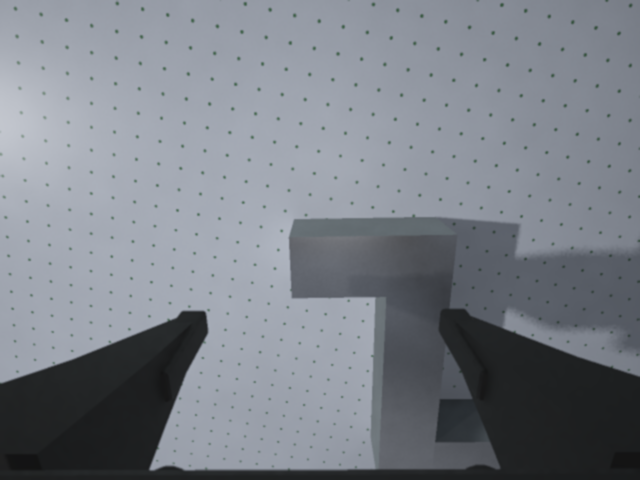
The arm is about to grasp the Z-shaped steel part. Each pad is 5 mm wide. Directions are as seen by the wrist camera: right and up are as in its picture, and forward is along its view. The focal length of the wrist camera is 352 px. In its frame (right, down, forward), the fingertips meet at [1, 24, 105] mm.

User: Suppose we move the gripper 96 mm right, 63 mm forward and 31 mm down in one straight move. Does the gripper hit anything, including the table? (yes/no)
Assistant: yes

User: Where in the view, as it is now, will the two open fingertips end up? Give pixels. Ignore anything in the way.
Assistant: [450, 355] and [595, 354]

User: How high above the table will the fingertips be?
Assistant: 16 mm
